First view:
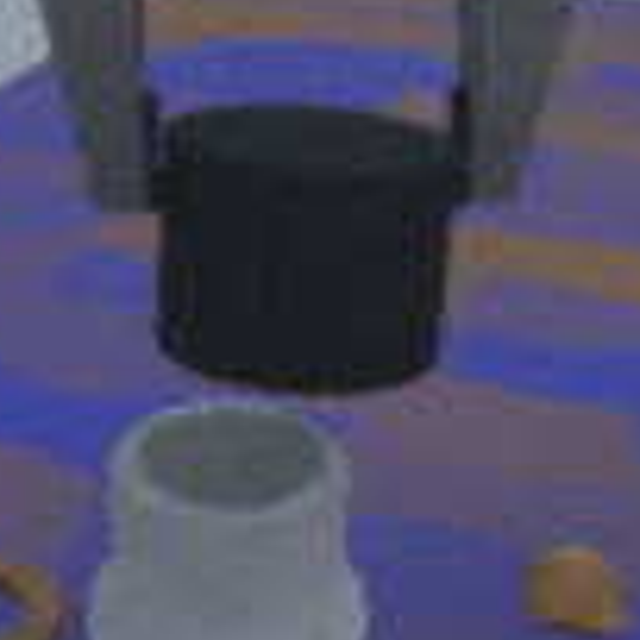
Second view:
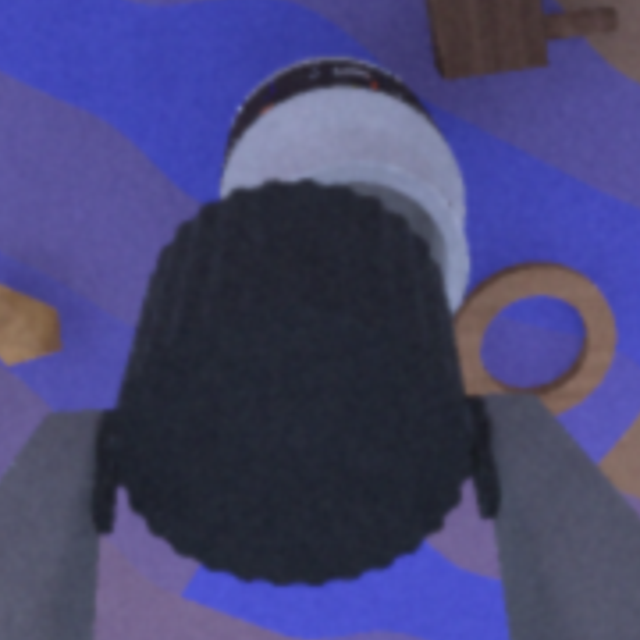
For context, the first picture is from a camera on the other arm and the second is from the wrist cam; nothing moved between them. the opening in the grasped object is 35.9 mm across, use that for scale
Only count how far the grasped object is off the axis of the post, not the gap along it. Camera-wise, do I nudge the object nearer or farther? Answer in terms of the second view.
farther
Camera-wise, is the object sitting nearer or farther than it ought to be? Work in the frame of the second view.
nearer
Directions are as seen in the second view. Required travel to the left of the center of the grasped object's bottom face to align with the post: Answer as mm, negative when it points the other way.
-8.8
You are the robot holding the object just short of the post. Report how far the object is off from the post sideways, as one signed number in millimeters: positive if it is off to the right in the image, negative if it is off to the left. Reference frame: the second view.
-8.8 mm
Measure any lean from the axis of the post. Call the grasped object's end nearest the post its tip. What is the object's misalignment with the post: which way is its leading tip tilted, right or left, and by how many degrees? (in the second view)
Right, 4 degrees
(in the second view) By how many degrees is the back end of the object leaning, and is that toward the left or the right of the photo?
4°, toward the left.
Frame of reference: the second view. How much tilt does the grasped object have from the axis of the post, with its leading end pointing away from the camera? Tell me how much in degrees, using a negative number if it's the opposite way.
-6
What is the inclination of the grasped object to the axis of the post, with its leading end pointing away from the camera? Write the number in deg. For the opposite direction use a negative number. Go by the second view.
-6
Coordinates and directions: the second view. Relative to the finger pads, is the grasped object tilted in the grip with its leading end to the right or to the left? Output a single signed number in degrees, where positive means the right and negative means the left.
3
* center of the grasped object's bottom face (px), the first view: (297, 345)
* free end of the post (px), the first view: (229, 455)
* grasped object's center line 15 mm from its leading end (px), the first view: (305, 242)
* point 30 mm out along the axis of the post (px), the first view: (232, 266)
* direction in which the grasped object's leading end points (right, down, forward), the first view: [-0.08, 0.93, 0.36]
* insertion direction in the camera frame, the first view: [-0.05, 0.88, 0.47]
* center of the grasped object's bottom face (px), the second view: (297, 315)
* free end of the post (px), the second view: (355, 272)
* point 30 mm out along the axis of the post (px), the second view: (374, 367)
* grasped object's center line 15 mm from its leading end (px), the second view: (294, 382)
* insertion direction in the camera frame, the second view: [0.03, -0.50, 0.87]
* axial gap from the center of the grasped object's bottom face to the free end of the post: 18.6 mm
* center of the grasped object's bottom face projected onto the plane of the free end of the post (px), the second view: (293, 261)
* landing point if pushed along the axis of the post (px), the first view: (293, 459)
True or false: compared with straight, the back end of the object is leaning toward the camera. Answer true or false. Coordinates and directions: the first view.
false
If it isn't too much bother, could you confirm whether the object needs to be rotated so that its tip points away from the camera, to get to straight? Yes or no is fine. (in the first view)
Yes
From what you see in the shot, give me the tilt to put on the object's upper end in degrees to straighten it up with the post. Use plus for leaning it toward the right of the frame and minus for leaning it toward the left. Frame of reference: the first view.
-2°
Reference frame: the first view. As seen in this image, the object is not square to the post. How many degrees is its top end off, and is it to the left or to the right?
2 degrees, to the right
